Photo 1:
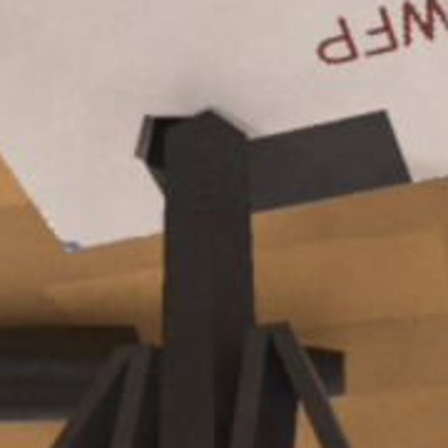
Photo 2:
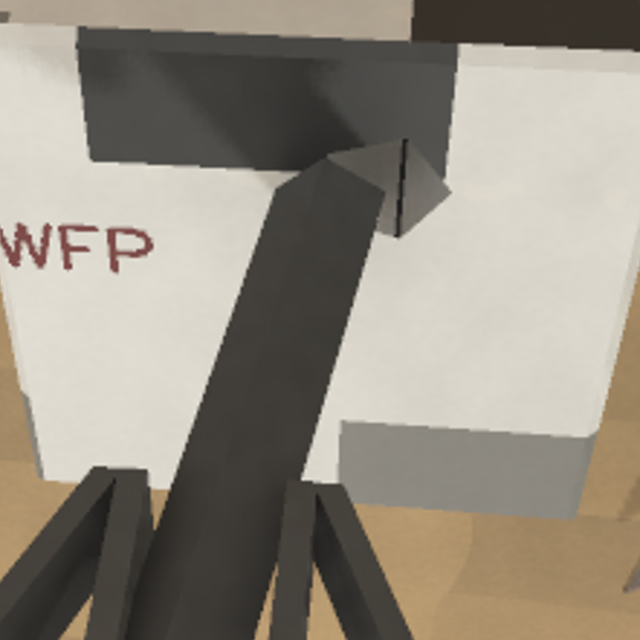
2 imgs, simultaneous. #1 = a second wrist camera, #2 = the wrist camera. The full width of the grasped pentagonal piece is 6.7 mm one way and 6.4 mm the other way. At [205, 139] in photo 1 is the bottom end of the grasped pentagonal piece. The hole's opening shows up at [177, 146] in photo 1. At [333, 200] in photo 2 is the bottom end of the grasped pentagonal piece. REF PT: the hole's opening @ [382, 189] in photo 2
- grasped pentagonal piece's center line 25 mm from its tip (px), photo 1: [208, 380]
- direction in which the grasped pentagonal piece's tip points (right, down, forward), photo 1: [0.00, -0.80, 0.61]
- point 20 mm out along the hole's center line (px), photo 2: [358, 452]
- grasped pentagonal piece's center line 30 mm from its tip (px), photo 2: [202, 609]
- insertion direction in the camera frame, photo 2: [0.13, -0.82, 0.56]
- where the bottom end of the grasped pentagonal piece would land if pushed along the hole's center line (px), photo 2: [334, 193]
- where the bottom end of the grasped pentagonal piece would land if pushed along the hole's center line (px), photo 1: [206, 134]
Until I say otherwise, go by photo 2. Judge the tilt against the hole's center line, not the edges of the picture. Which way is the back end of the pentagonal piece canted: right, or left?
It's canted left.
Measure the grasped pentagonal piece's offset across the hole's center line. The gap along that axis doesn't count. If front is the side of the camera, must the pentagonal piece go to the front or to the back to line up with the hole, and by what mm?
To the front, 1 mm.
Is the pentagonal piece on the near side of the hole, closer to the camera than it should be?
No
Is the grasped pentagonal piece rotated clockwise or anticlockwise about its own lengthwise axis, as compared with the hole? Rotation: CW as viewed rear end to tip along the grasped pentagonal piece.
anticlockwise
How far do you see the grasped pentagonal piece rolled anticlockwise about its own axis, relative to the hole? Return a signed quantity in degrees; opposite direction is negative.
27
